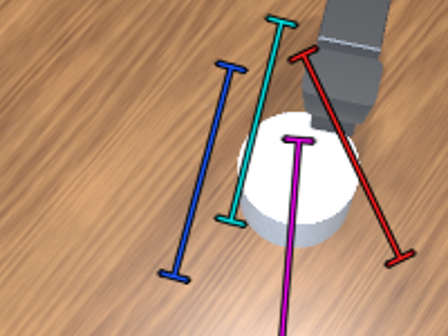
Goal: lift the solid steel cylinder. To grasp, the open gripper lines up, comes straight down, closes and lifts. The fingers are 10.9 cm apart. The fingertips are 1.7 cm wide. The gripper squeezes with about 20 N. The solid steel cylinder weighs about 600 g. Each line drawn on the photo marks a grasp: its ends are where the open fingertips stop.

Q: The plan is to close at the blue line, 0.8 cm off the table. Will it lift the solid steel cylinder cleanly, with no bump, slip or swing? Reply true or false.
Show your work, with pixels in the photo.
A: Open fingertips: [174, 276] and [231, 66]
Way in: clear.
Between the pads: nothing. They close 0.9 cm to the side of it.
Answer: false
